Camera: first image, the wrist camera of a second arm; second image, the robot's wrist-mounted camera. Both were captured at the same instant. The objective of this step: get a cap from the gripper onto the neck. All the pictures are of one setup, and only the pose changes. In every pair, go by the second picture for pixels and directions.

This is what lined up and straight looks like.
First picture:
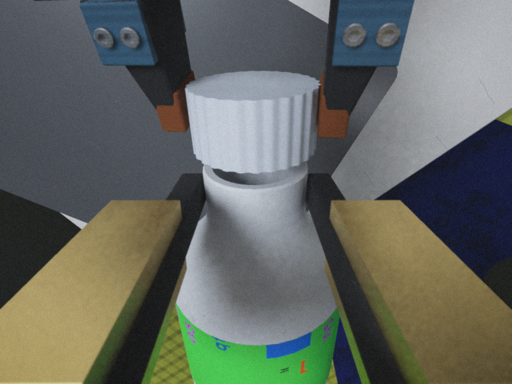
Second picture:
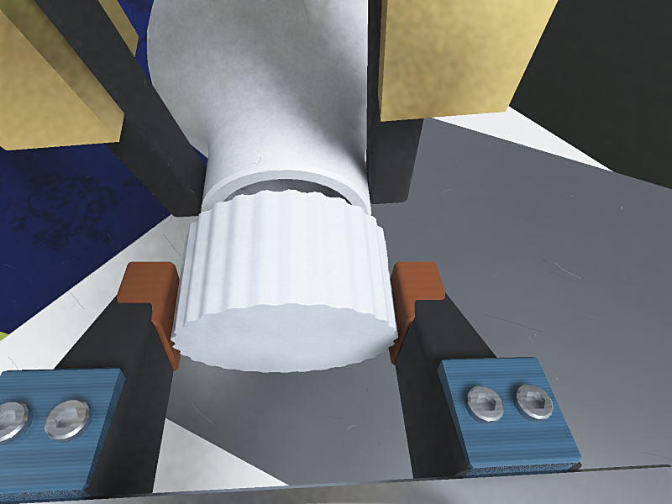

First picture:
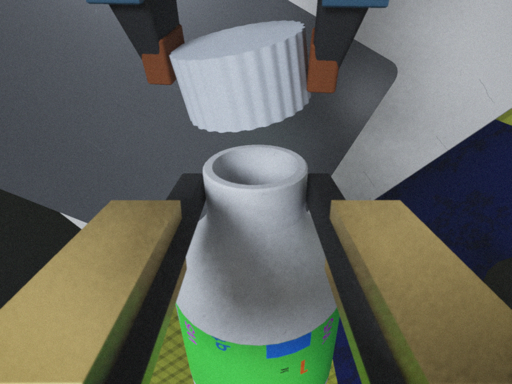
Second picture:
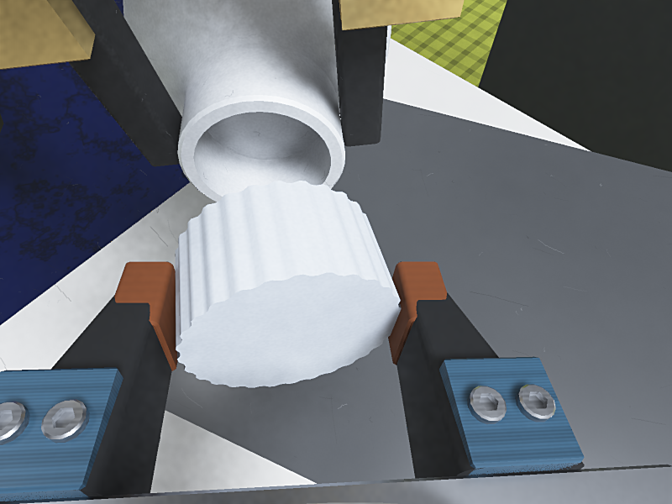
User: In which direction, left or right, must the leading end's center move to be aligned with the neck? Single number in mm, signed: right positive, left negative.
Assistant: -3

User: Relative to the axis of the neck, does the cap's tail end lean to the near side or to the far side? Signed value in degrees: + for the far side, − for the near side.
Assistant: -8

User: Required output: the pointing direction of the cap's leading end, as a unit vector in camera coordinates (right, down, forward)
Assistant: [-0.24, -0.76, 0.60]

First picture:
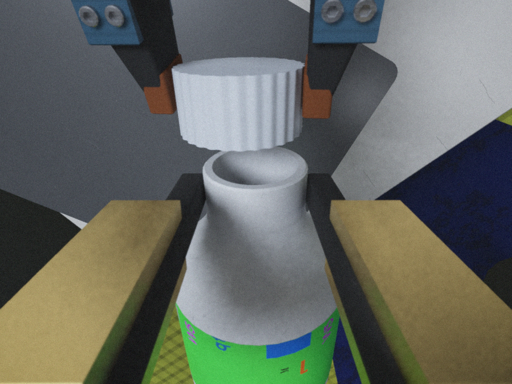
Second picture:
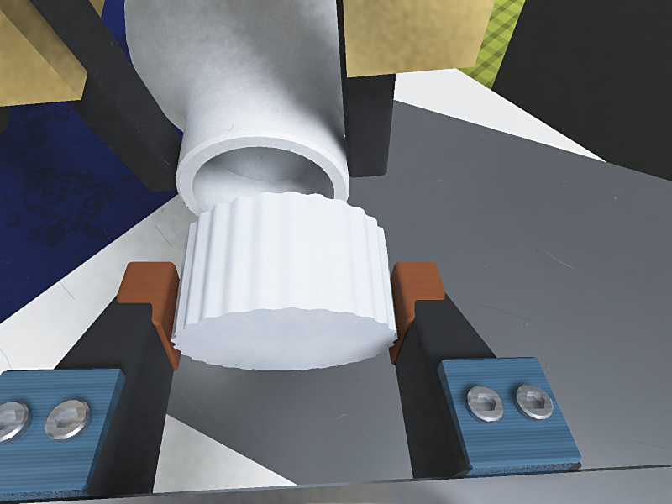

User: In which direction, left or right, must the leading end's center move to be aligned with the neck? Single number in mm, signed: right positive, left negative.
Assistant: -6

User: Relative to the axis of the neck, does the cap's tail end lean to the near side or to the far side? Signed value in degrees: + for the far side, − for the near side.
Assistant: +1

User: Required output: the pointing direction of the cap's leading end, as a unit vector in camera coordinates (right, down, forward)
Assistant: [-0.04, -0.88, 0.48]

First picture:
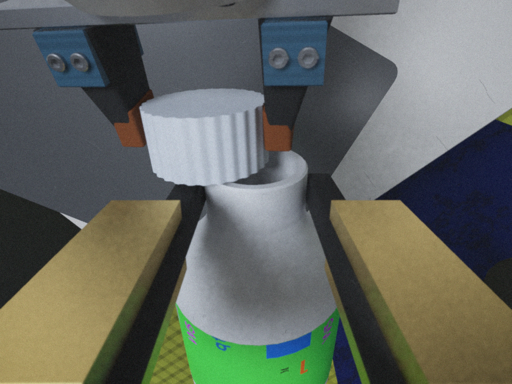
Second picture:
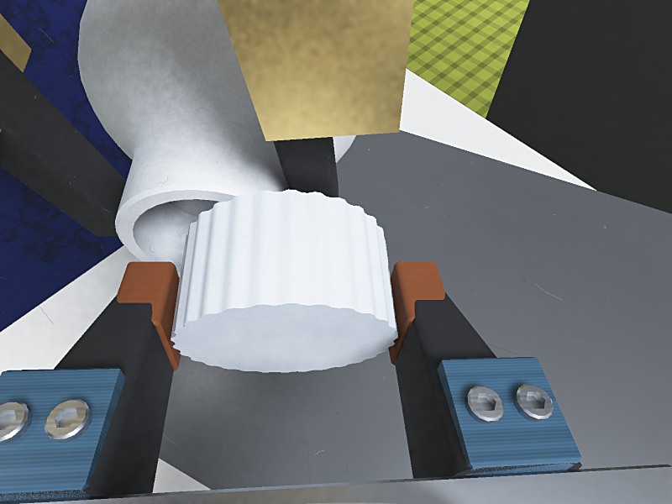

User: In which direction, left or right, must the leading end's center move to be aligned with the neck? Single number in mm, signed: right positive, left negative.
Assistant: -18

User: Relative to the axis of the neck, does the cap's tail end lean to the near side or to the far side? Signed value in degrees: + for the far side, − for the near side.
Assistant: +2

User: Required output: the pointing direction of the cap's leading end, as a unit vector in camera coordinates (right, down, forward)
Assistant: [-0.05, -0.87, 0.50]
